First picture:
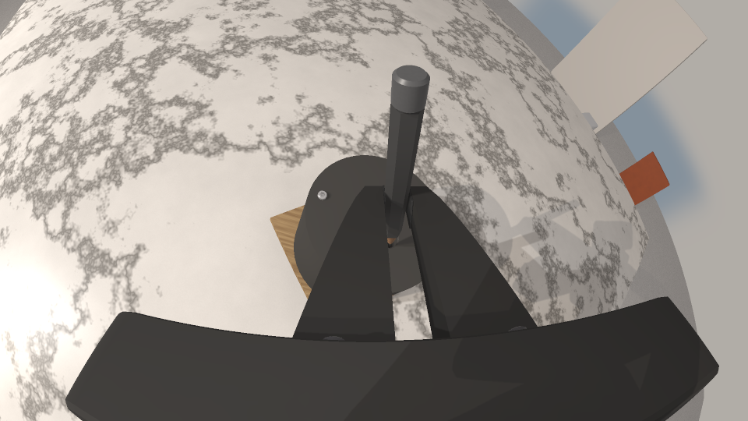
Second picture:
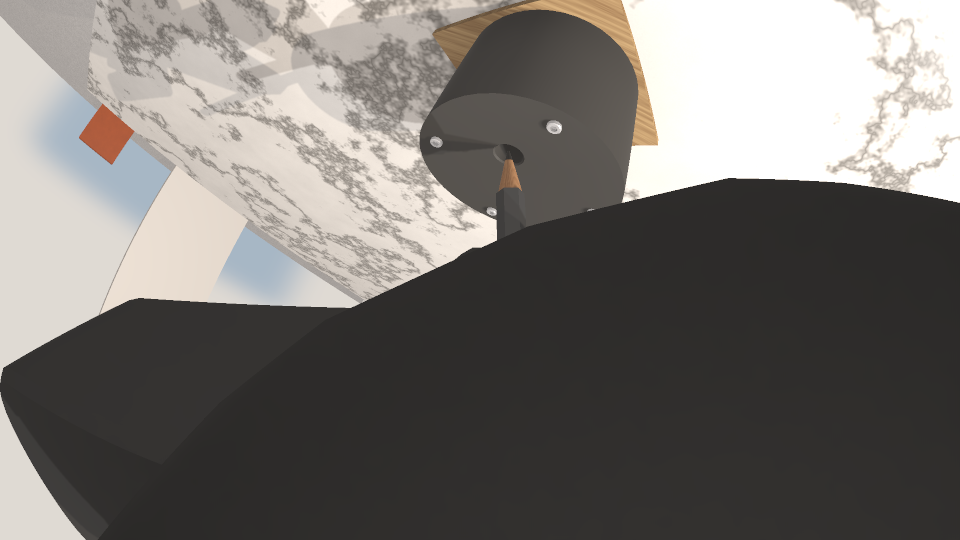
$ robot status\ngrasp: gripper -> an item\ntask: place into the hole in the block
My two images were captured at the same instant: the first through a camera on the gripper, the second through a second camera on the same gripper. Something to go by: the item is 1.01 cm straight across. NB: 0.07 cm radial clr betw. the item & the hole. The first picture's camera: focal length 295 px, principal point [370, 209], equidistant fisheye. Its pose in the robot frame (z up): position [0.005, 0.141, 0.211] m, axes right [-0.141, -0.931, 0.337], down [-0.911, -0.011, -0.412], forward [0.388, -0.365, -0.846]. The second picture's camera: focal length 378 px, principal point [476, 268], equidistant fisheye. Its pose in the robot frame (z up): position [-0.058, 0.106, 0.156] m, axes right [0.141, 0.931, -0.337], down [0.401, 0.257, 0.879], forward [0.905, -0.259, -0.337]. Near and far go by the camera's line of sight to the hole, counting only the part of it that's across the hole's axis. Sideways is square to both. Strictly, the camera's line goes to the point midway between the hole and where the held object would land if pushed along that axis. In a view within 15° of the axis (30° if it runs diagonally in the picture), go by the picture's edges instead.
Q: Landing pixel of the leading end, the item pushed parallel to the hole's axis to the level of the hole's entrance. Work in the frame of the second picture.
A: [509, 147]
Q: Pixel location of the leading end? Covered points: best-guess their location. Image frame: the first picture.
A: [389, 244]
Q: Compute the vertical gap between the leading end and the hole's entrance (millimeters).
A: 2.1 mm
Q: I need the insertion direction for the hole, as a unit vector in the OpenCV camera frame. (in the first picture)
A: [-0.34, 0.41, 0.85]
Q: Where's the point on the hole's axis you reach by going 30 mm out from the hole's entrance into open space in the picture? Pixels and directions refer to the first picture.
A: [412, 217]
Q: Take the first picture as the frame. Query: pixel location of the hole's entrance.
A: [388, 237]
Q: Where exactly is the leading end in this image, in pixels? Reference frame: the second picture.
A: [508, 151]
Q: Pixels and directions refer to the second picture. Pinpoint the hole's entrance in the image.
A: [508, 155]
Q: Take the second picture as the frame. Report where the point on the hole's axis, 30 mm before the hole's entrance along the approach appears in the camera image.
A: [482, 218]
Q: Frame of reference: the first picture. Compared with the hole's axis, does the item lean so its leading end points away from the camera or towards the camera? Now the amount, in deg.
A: Away, 12°
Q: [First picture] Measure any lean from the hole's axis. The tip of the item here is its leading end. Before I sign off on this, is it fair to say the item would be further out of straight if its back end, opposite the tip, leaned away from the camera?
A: No
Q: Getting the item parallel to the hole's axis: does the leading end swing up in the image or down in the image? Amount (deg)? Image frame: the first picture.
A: Up, 17°
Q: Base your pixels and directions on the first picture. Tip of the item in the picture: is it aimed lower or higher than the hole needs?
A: lower
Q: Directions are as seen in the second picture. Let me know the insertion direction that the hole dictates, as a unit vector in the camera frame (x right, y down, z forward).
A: [0.34, -0.88, 0.34]
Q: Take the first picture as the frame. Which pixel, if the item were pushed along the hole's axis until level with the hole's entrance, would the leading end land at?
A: [388, 245]
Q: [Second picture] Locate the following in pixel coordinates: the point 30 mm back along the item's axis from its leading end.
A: [511, 225]
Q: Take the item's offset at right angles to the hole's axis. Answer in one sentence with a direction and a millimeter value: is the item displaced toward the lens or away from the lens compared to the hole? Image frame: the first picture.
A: It is displaced 3.4 mm toward the lens.
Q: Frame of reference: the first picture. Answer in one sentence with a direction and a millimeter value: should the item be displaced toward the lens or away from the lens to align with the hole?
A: It should be displaced 3.4 mm away from the lens.
